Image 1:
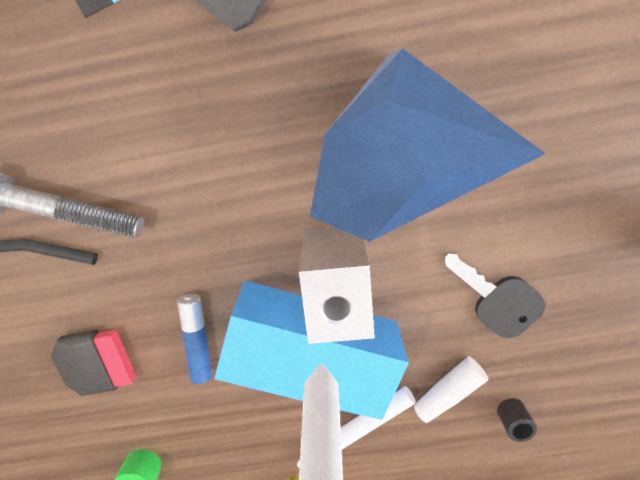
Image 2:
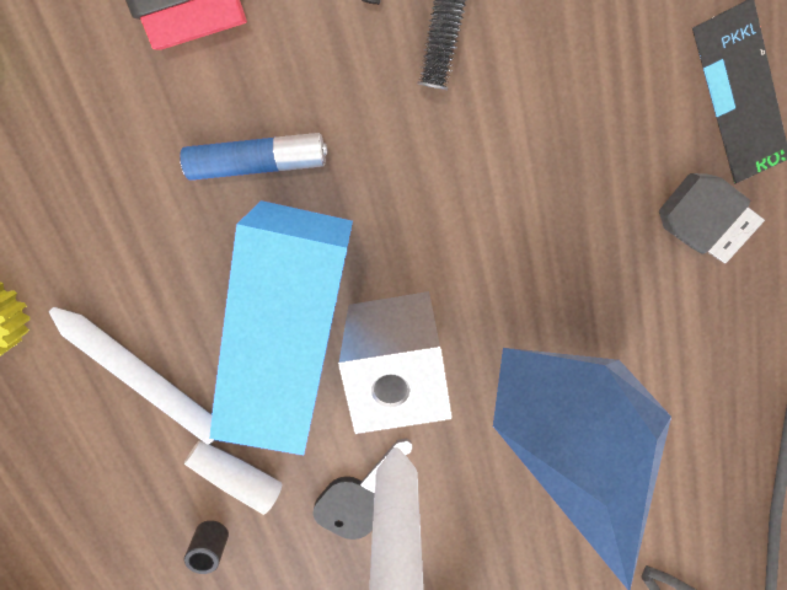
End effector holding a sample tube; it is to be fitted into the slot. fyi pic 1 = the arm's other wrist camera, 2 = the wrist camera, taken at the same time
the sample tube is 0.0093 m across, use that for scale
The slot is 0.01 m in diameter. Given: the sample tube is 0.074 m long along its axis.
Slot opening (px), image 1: [336, 310]
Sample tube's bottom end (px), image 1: [321, 367]
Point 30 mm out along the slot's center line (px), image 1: [339, 361]
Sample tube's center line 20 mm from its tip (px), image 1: [321, 420]
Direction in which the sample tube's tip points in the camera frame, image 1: [0.00, -0.37, 0.93]
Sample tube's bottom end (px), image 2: [396, 451]
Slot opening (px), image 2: [390, 390]
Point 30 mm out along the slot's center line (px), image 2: [391, 456]
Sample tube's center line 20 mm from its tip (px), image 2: [396, 515]
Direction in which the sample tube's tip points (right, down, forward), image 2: [0.00, -0.37, 0.93]
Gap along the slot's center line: 35 mm
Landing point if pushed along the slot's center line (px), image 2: [394, 374]
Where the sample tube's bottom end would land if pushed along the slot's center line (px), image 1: [322, 306]
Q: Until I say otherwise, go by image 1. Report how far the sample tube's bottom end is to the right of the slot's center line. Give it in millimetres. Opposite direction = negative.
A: -5
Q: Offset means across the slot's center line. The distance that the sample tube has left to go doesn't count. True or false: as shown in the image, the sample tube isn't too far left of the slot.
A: False
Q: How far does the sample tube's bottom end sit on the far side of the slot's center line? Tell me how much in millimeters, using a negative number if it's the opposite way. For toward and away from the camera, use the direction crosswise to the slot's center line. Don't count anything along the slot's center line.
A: -2
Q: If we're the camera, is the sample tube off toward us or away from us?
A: toward us
